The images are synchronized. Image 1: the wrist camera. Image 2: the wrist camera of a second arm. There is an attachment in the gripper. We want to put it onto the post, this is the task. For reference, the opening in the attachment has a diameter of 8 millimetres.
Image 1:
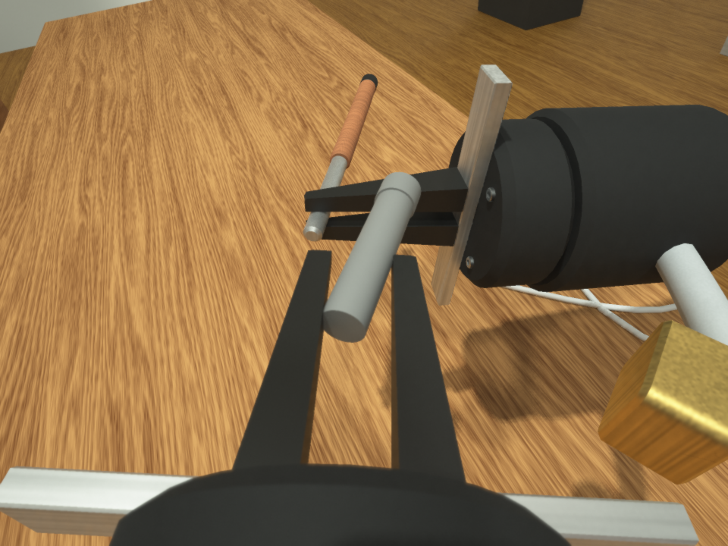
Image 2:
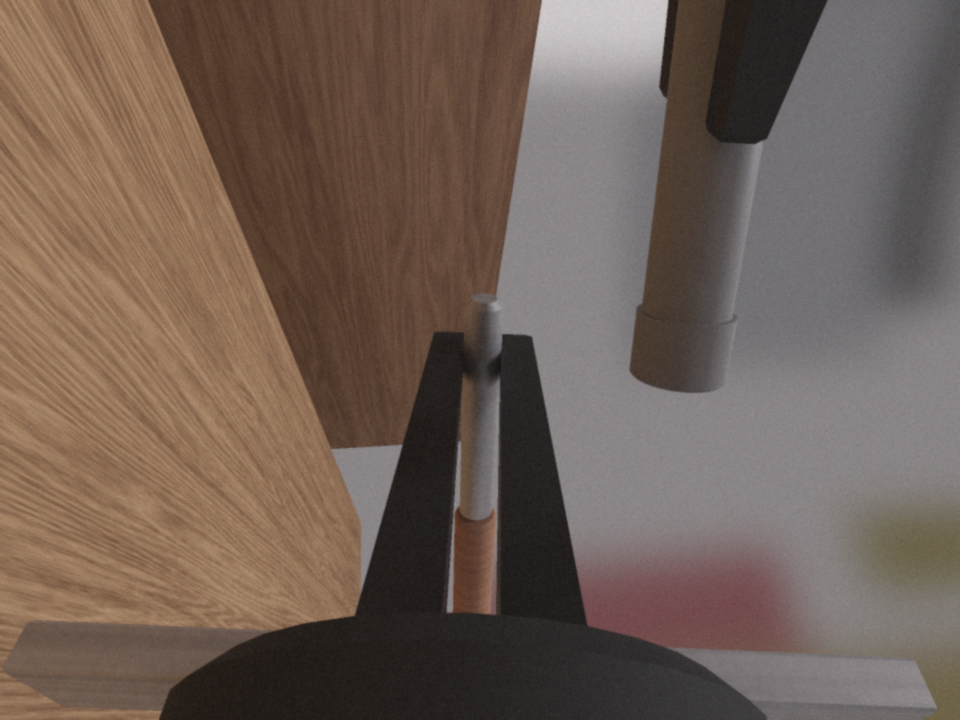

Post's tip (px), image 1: (311, 236)
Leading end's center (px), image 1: (401, 189)
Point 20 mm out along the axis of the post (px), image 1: (297, 274)
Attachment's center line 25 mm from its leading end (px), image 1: (380, 238)
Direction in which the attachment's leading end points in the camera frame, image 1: [0.30, -0.68, 0.67]
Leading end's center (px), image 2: (676, 376)
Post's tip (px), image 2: (484, 298)
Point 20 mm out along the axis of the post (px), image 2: (489, 189)
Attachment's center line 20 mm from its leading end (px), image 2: (698, 229)
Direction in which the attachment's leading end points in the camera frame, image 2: [-0.02, 0.94, 0.33]
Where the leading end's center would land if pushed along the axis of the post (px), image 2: (673, 387)
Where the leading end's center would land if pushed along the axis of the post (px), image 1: (402, 185)
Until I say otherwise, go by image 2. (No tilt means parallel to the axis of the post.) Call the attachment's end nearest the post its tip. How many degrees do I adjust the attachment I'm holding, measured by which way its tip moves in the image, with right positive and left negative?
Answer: -2.1°
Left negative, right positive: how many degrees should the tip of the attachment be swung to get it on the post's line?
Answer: -2.1°
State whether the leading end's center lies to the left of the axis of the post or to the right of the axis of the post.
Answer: Right
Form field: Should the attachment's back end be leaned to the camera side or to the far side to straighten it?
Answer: The back end should be leaned 7.9° to the camera side.
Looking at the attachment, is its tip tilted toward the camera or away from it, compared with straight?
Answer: toward
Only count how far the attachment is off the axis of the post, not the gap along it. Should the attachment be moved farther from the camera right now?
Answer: Yes
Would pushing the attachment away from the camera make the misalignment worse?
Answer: No
